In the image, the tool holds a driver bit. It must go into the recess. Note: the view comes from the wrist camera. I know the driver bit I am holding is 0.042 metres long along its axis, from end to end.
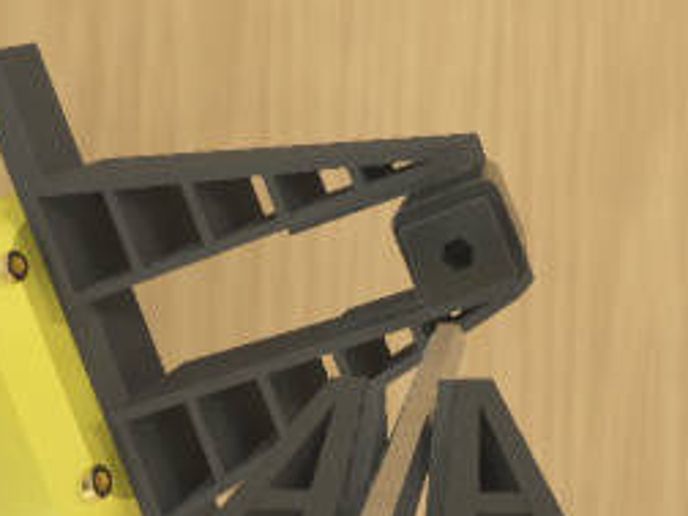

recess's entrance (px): [458, 254]
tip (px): [448, 339]
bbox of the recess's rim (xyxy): [442, 238, 473, 270]
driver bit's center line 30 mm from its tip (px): [403, 467]
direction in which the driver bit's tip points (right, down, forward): [0.10, -0.02, 0.99]
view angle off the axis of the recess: 11°
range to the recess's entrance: 13.4 cm
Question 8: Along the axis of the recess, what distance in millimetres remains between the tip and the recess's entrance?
Can't tell exactly from nearly end-on: about 14 to 29 mm. A side view would help.
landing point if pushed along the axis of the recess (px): [459, 278]
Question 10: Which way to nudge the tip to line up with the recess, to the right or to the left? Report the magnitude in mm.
0 mm
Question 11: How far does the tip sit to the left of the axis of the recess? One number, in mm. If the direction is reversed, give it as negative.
0
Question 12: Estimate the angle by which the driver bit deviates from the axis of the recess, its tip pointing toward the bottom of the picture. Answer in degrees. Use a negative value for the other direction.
-1
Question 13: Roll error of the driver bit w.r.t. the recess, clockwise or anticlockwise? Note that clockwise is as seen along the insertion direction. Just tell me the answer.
clockwise
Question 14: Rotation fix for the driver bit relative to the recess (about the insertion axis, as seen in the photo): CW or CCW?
CCW
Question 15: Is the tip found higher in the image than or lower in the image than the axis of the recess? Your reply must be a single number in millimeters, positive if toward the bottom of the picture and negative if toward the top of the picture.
3
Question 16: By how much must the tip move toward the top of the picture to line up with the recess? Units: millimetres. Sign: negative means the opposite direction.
3
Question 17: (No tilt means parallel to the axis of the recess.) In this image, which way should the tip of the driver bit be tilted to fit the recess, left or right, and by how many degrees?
Left, 3 degrees
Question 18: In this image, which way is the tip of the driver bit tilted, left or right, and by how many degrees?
Right, 3 degrees
